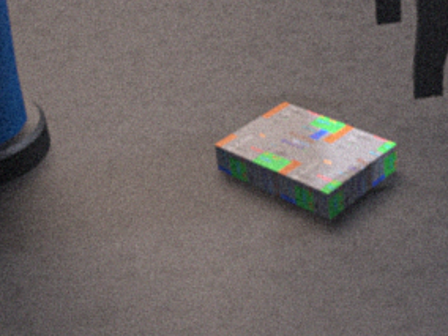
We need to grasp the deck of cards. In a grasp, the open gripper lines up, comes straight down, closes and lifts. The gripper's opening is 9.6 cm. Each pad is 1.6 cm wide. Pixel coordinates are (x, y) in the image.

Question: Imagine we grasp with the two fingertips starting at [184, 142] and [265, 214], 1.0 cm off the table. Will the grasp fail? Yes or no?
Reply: Yes
